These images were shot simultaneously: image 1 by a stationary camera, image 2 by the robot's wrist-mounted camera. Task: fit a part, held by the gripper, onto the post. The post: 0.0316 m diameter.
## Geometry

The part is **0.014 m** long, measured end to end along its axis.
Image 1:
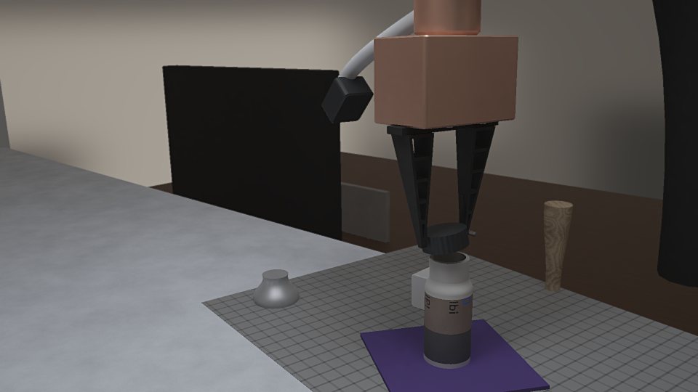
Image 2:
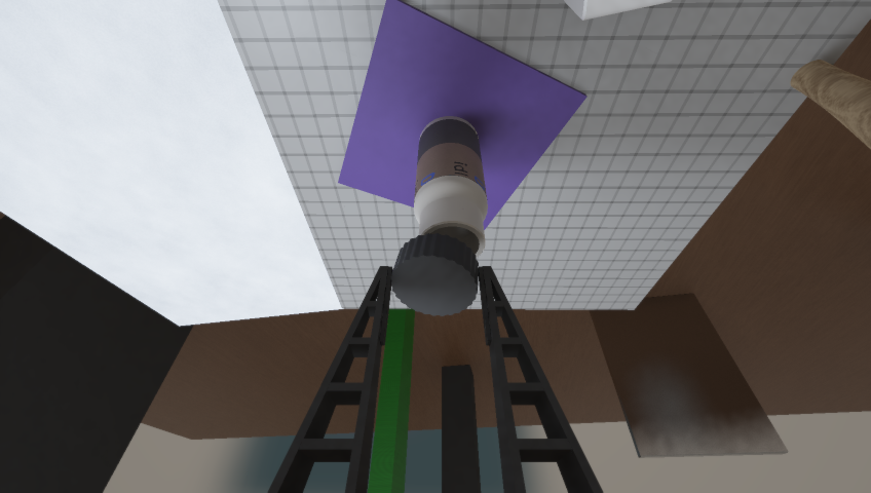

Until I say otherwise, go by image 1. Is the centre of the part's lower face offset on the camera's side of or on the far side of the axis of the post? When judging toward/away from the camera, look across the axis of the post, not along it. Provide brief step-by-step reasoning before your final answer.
Image 1: leading end at (445, 246), post at (449, 256)
Image 2: leading end at (437, 265), post at (451, 246)
Let g be the gap along the axis, d the offset away from image 1's camera, and s the offset to the right in image 1
s ≈ -3.3 mm
In image 1 it looks 7.7 mm out along the axis: 0.94 g + 0.33 d = 7.7
In image 2 it looks -6.6 mm across the axis (right is positive): 0.74 d + 0.67 s = -6.6
Solving: g = 10.3 mm, d = -5.9 mm
=> Camera's side
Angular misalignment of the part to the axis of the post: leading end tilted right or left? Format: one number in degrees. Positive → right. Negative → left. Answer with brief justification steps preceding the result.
Leading end at (445, 246)
10 mm back along its center line: (443, 234)
If it were straight, that would be at (446, 234)
The difference has a component of 2.4 px left
At about 1.3 px/mm, that's 2.4 / 1.3 = 1.8 mm
Its rear end leans asin(1.8 / 10) = 10° that way, so its leading end points right
=> 10
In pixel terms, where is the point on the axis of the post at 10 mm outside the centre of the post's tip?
(449, 244)
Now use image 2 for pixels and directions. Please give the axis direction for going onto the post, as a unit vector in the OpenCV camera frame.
[0.01, -0.74, 0.67]
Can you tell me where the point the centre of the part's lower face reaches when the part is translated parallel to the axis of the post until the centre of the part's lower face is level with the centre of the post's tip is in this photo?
(437, 248)
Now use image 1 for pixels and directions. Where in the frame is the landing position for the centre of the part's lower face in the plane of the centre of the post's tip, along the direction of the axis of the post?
(445, 258)
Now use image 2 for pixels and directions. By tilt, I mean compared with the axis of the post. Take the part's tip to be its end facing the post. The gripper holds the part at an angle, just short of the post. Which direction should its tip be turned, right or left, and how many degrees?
Left, 7 degrees
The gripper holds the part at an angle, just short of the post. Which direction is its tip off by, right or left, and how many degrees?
Right, 7 degrees
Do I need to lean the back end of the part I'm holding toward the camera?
No.
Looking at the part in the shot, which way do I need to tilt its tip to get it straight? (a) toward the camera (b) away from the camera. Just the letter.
a
